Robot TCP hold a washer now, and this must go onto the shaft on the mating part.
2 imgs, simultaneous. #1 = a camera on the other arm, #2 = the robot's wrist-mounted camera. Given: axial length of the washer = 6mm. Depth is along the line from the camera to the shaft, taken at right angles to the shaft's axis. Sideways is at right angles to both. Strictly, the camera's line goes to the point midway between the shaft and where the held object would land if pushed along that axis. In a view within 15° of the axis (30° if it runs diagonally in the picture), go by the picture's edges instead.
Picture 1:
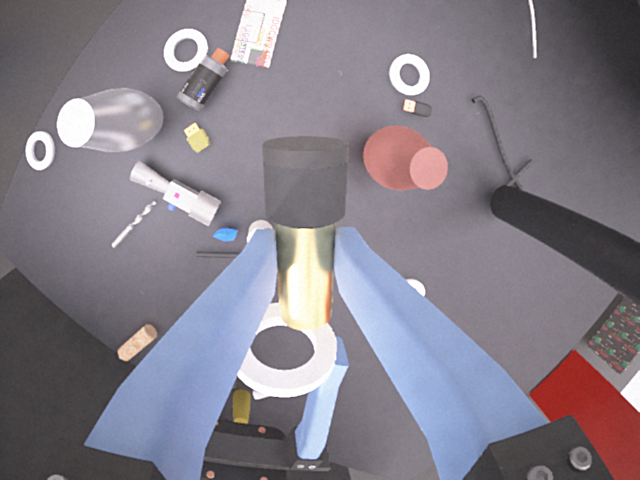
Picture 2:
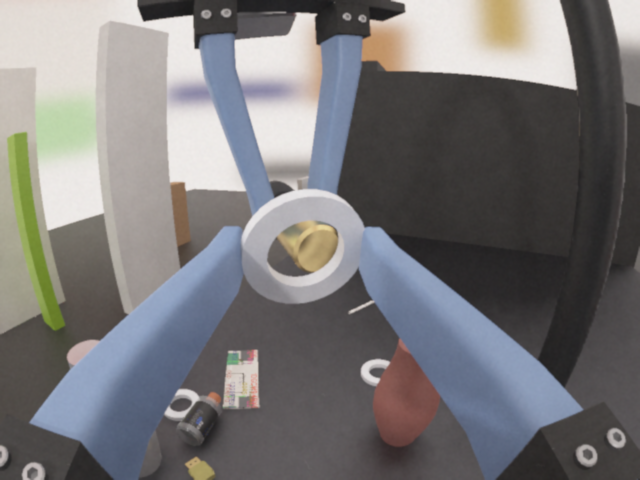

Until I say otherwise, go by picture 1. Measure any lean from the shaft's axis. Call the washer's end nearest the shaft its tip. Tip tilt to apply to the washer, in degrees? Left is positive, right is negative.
+5°

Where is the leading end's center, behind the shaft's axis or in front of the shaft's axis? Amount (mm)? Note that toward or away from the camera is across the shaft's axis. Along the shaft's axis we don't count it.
in front, 7.5 mm

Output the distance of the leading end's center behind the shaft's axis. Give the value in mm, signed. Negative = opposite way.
-7.5

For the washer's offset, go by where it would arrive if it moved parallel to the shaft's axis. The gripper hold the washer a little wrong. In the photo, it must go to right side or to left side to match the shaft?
Right side

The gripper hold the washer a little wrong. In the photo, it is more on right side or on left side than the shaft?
Left side

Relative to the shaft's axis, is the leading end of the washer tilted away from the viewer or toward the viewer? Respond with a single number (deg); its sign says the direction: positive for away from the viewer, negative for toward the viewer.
-9

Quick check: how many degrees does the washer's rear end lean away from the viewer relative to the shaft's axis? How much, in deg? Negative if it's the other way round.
+9
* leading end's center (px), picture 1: (283, 341)
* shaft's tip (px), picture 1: (305, 315)
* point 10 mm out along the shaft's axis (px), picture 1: (306, 332)
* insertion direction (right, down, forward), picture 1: [0.02, -0.90, -0.44]
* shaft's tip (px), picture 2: (319, 251)
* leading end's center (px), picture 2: (302, 246)
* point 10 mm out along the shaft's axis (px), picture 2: (329, 261)
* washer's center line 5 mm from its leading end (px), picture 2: (305, 254)
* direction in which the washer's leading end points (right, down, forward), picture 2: [-0.30, -0.53, 0.80]
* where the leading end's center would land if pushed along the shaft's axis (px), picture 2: (295, 238)
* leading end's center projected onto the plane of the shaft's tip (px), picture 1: (281, 328)

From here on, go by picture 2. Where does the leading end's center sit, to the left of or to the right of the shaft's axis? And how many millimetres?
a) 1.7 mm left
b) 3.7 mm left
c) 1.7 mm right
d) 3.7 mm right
b

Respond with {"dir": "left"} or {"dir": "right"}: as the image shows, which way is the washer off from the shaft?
{"dir": "left"}
